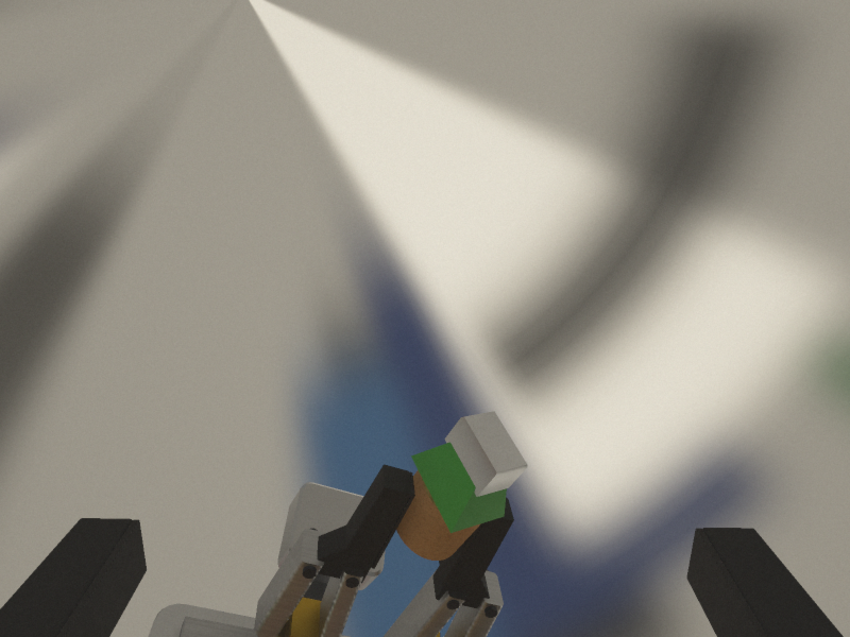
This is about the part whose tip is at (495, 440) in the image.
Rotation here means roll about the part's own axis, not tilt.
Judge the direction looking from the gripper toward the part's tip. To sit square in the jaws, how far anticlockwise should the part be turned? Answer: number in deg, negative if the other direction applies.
29
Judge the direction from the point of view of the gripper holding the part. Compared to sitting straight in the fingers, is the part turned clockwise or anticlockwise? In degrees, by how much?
clockwise, 29°
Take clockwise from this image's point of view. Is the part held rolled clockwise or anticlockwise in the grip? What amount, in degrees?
anticlockwise, 29°
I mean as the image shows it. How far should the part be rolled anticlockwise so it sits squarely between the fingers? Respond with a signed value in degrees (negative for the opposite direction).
-29
